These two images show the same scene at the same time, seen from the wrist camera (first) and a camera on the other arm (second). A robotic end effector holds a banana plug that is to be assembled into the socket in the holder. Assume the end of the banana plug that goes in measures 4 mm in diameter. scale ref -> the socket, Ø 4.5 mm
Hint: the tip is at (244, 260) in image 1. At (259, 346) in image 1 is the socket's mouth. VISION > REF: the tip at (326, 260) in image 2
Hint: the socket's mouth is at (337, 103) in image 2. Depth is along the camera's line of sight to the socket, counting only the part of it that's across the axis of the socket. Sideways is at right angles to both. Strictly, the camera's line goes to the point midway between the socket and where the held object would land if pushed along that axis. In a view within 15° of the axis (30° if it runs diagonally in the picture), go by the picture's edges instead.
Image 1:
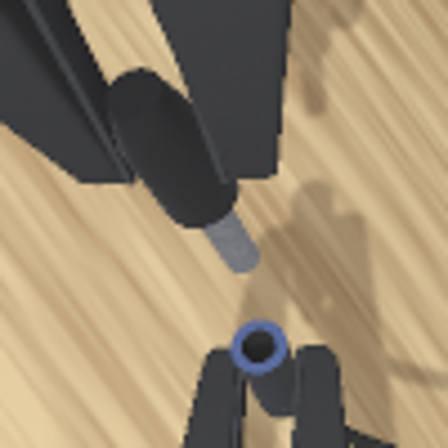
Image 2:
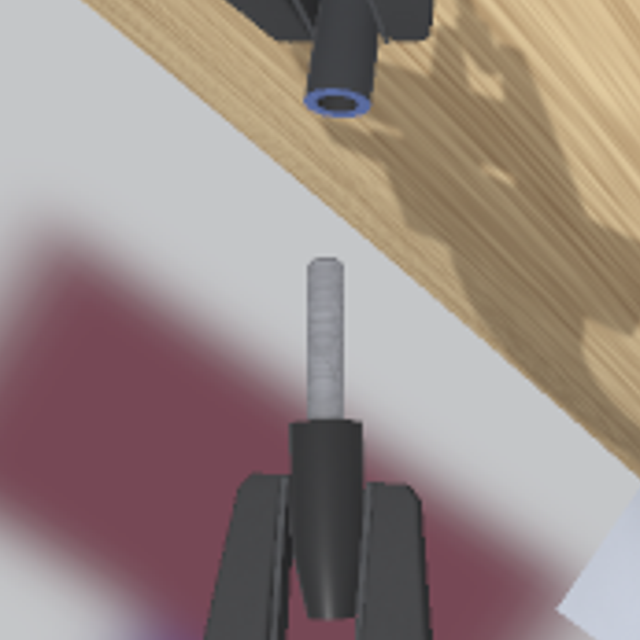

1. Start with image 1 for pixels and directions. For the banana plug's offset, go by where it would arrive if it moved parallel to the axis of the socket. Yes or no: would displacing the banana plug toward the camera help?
Yes

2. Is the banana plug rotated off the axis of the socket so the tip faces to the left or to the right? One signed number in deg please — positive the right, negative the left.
4

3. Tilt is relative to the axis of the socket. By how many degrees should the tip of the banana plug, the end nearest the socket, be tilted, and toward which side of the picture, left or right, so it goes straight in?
4° to the left

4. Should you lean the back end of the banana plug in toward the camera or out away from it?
toward

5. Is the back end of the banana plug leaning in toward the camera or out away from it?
away
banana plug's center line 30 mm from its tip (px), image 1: (164, 139)
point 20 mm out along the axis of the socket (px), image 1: (232, 291)
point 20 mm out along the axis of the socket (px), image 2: (316, 278)
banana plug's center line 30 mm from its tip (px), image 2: (328, 536)
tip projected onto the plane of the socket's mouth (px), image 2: (342, 122)
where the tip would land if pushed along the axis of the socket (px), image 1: (265, 308)

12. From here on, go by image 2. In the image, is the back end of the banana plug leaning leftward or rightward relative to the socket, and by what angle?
Rightward, 5°
